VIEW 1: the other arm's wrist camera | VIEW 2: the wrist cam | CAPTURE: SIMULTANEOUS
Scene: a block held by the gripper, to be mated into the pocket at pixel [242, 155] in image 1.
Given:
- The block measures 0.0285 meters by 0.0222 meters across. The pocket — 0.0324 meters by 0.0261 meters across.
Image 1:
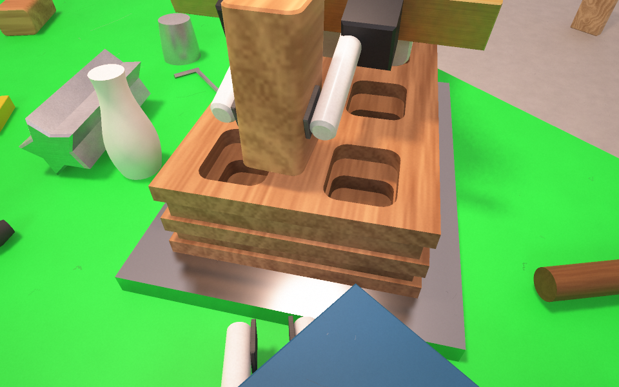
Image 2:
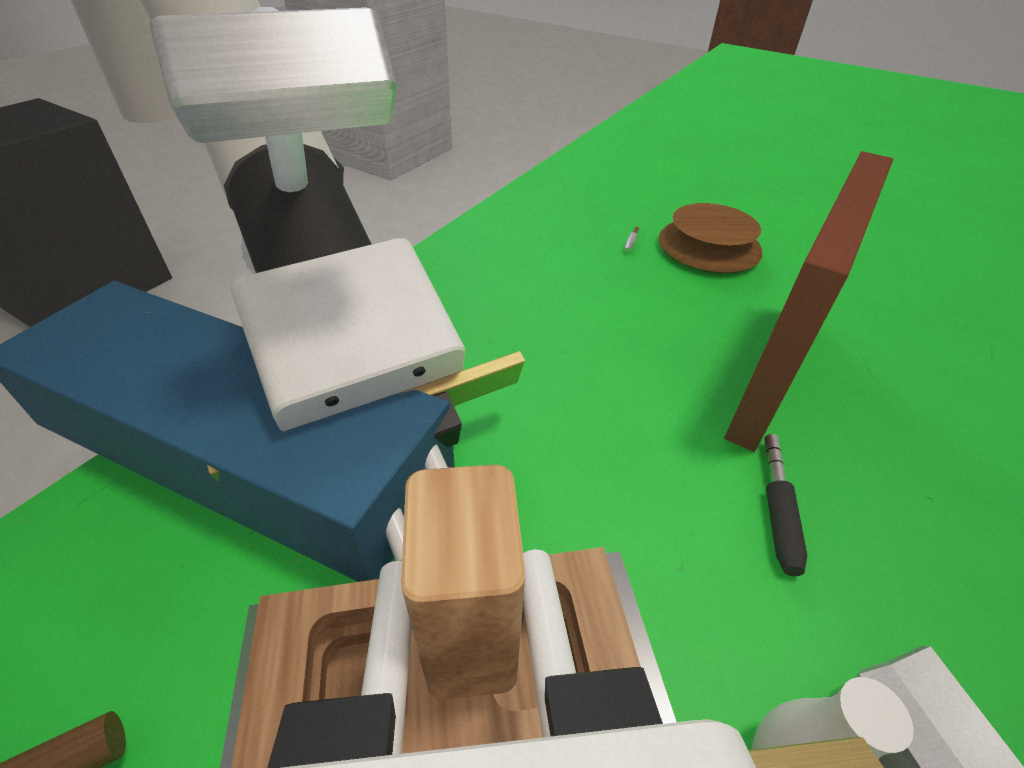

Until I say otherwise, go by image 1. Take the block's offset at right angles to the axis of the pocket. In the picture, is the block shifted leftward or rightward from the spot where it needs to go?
It's shifted rightward.
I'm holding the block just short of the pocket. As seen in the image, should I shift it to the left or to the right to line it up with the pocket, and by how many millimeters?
To the left, 15.7 mm
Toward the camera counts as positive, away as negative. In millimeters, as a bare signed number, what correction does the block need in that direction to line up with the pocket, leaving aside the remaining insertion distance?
-7.0
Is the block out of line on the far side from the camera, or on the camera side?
On the camera side, 7.0 mm.
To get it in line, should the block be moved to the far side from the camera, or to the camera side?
To the far side from the camera, 7.0 mm.
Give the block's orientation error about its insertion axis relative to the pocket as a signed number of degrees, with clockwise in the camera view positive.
4°
